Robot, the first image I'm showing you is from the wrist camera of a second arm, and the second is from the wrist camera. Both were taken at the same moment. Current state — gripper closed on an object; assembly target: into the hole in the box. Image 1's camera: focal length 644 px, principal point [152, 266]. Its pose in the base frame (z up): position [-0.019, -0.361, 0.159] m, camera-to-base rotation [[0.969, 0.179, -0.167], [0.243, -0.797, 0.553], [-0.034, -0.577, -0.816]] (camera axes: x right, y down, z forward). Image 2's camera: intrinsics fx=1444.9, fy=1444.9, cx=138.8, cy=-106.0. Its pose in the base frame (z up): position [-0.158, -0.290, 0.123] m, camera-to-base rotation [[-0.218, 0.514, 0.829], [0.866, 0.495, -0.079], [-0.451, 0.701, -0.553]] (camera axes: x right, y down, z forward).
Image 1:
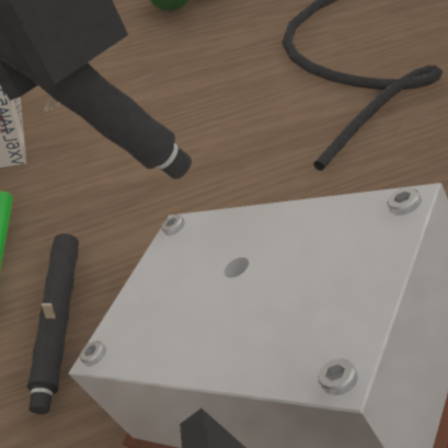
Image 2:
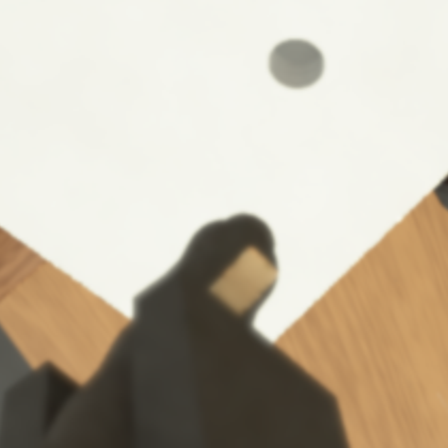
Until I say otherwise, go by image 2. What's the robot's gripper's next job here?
Tilt the object's tail end 9° to the right and 14° away from the viewer, pivoting on its tip. Shift the object 2.9 mm to the right and 2.9 mm toward the viewer. Then slide it straight in.
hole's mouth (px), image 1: [236, 267]
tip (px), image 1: [181, 167]
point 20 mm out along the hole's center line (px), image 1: [190, 201]
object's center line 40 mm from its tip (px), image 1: [8, 32]
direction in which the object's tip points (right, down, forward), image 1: [0.71, 0.45, 0.55]
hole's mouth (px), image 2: [296, 63]
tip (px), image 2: [246, 240]
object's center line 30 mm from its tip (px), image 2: [154, 386]
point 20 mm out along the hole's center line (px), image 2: [287, 163]
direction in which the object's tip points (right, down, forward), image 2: [0.28, -0.11, 0.95]
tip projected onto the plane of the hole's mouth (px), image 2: [266, 84]
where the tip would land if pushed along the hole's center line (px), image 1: [250, 269]
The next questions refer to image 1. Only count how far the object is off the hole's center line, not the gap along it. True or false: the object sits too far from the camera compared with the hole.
False
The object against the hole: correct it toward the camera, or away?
away
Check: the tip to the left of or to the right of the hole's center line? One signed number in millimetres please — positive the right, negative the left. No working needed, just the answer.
2.2
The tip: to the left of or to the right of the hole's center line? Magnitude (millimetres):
right, 2.2 mm
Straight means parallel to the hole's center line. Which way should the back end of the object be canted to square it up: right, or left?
It should be canted right.
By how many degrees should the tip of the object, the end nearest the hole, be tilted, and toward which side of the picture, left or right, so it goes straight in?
16° to the left
